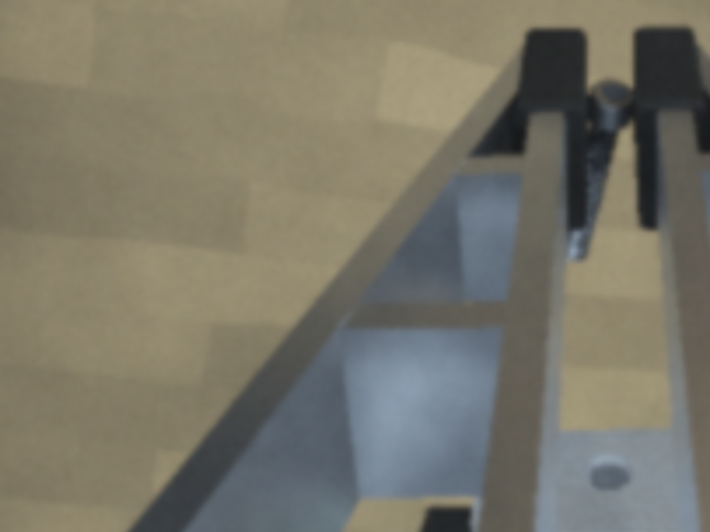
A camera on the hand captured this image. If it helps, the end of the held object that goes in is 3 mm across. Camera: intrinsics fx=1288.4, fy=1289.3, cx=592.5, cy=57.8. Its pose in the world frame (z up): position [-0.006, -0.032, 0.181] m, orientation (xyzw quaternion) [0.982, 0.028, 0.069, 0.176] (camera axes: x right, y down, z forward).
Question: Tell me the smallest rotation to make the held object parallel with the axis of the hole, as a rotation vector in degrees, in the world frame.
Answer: [-16, -2, 9]
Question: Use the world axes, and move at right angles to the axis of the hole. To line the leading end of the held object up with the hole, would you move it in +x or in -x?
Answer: +x
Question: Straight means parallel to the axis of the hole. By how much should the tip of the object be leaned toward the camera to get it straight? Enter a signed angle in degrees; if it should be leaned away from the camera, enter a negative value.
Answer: 15°
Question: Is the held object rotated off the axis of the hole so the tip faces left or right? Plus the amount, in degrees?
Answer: Left, 11 degrees
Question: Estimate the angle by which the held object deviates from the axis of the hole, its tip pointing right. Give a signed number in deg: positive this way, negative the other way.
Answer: -11
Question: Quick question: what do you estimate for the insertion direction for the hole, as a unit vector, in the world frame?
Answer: [0.11, -0.99, -0.05]
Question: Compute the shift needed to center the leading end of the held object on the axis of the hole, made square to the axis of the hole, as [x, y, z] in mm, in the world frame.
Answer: [3.1, 0.3, 0.5]
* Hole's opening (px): [608, 472]
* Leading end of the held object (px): [574, 252]
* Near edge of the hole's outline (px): [608, 486]
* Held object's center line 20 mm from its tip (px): [609, 112]
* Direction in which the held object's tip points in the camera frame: [-0.18, 0.77, 0.62]
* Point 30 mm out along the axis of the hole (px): [604, 250]
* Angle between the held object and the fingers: 75 degrees
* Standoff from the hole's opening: 29.8 mm
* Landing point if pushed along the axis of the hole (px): [581, 472]
